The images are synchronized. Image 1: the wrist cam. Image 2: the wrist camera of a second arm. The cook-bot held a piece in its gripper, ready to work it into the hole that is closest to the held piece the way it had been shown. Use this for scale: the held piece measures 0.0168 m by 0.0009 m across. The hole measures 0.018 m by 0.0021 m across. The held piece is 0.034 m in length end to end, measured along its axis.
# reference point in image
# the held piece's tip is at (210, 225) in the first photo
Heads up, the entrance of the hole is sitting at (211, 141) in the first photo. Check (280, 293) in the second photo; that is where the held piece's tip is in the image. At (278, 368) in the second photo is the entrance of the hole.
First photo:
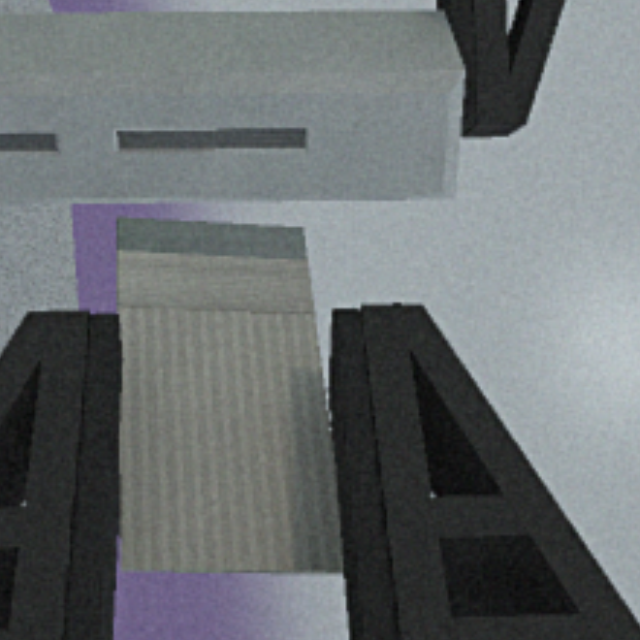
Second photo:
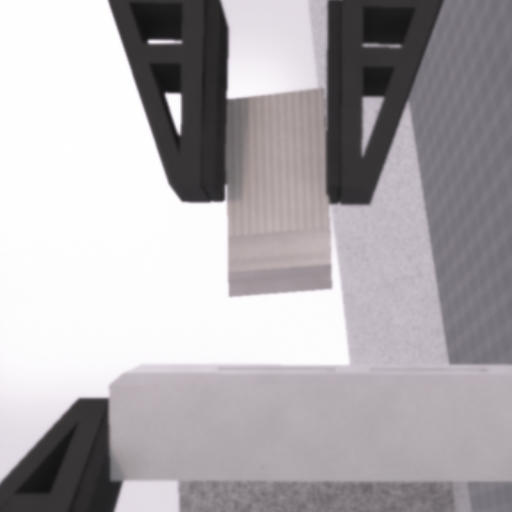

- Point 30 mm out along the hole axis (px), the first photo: (212, 325)
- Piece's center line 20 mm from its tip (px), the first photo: (224, 410)
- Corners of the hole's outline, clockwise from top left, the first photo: (116, 132), (305, 130), (305, 149), (117, 151)
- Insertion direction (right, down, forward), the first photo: [-0.03, -0.46, 0.89]
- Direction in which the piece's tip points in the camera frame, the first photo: [-0.08, -0.68, 0.73]
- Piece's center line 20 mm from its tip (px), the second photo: (276, 173)
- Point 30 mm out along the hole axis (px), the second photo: (277, 174)
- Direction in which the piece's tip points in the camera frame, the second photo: [0.05, 0.98, -0.18]
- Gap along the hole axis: 12 mm
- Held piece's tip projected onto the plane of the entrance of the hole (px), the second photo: (280, 366)
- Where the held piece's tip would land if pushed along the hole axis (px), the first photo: (210, 161)

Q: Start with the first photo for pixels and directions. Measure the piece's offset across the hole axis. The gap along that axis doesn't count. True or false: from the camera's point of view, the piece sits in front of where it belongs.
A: False

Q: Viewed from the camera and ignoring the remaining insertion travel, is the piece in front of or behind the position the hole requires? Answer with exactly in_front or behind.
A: behind

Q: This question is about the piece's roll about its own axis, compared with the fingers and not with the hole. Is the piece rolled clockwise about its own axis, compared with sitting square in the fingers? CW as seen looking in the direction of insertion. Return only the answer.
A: Yes

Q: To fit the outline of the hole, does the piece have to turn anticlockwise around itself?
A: Yes

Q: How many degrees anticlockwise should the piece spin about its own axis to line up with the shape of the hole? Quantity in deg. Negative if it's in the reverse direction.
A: 8

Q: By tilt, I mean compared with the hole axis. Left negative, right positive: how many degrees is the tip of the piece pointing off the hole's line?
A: -3°

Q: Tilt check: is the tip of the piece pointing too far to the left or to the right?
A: left

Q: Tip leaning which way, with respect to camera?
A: Toward the camera.
